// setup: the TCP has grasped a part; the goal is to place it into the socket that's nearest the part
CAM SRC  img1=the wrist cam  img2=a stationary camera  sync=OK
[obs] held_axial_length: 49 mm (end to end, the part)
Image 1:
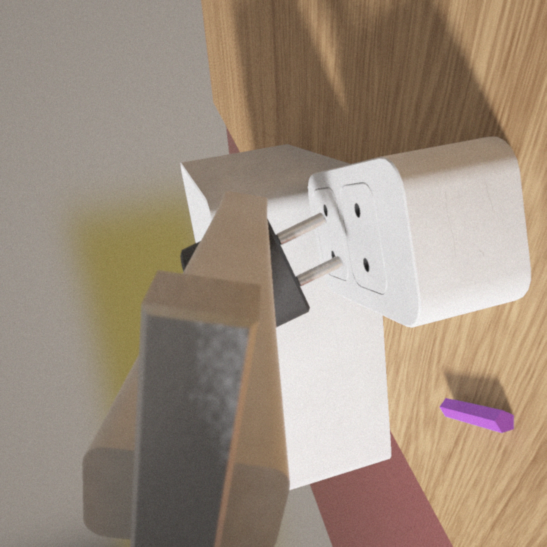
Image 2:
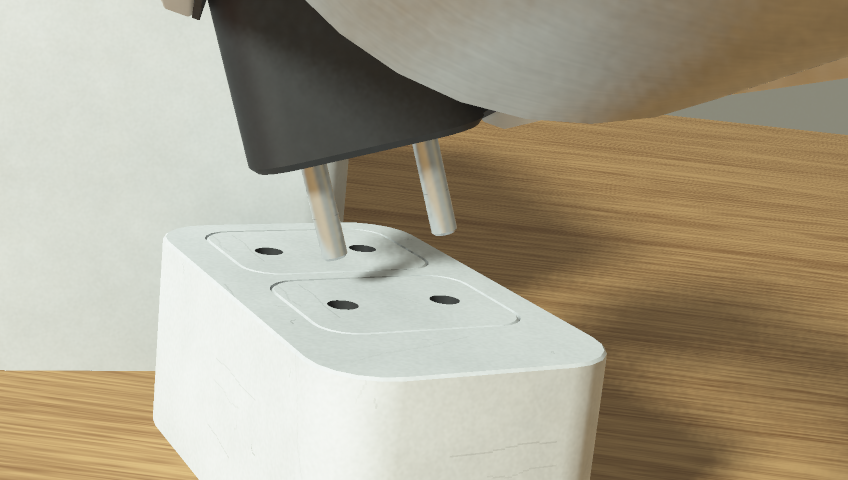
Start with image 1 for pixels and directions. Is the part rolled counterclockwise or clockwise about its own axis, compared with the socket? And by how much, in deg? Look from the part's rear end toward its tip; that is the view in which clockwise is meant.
Clockwise, 23°
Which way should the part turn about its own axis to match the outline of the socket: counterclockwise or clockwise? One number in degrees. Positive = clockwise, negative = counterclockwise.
-23
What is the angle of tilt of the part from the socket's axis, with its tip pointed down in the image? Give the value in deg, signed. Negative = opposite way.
-14
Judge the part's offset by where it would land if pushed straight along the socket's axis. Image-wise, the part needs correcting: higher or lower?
Lower
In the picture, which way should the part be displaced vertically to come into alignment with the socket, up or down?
Down
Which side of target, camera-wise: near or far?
Far.
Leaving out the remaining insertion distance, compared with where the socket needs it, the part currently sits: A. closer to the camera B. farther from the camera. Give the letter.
B
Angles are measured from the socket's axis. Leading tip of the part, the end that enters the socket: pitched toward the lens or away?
Toward the lens
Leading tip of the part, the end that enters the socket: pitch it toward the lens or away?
Away
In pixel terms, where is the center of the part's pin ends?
(333, 239)
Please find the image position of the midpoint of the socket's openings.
(361, 237)
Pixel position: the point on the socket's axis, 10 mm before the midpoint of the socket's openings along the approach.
(334, 243)
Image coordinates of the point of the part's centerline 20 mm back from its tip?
(281, 264)
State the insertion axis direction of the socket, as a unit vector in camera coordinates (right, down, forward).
[0.96, -0.21, 0.19]
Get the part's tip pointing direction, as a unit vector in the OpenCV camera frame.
[0.90, -0.44, -0.02]
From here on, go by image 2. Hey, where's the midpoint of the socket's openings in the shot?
(394, 302)
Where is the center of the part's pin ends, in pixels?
(390, 245)
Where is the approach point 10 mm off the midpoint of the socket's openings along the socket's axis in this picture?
(400, 244)
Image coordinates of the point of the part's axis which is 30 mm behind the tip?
(350, 71)
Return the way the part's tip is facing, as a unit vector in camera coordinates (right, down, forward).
[0.21, 0.96, 0.20]
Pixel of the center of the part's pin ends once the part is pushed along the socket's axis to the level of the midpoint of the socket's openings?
(385, 293)
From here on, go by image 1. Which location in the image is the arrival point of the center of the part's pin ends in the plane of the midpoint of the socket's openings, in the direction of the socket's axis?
(355, 234)
